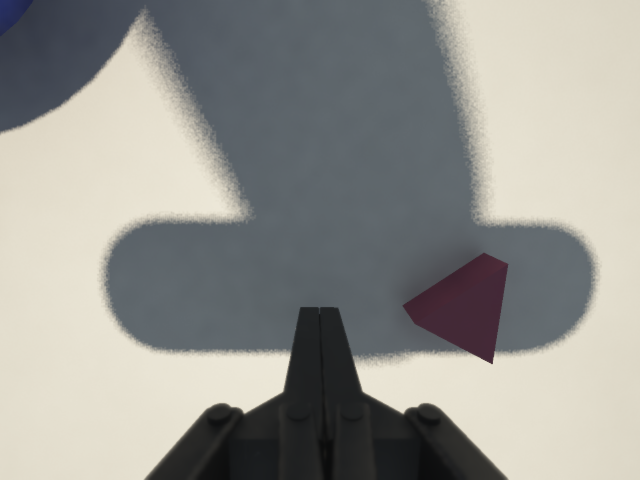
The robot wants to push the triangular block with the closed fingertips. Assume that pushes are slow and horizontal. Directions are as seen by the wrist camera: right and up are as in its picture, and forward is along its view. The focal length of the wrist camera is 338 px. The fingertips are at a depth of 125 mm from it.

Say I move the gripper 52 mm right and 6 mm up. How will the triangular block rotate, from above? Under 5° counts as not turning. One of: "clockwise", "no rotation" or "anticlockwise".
no rotation

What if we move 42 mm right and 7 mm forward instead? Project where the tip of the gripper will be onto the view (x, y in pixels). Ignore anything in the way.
(427, 327)
